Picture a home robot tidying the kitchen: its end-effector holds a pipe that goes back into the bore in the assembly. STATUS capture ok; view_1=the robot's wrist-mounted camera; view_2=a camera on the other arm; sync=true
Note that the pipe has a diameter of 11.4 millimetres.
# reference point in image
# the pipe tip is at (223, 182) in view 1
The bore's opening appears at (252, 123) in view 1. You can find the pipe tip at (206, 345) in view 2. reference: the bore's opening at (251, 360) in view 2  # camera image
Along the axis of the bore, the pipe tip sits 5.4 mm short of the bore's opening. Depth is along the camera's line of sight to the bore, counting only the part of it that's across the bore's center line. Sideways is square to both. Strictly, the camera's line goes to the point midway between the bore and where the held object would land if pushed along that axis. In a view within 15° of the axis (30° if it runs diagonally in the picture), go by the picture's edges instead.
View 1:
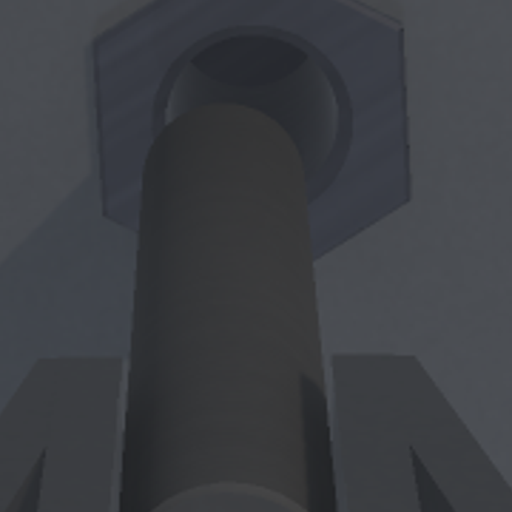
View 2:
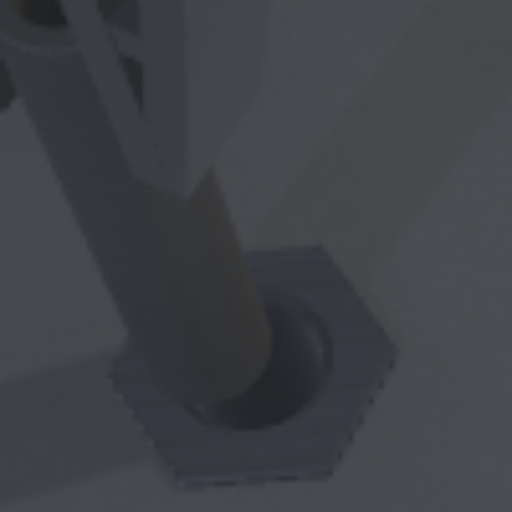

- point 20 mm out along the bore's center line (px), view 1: (257, 227)
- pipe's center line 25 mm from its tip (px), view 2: (149, 204)
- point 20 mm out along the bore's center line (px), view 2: (211, 254)
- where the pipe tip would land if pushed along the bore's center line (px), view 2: (217, 372)
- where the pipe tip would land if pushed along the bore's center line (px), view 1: (223, 155)

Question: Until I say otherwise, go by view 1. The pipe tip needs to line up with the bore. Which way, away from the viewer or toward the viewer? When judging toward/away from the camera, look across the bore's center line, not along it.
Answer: toward

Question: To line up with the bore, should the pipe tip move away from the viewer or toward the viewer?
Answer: toward

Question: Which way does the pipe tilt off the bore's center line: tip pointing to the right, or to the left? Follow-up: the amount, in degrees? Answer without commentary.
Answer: 0°

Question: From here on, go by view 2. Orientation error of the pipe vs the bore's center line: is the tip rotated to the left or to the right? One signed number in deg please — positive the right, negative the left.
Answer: 0
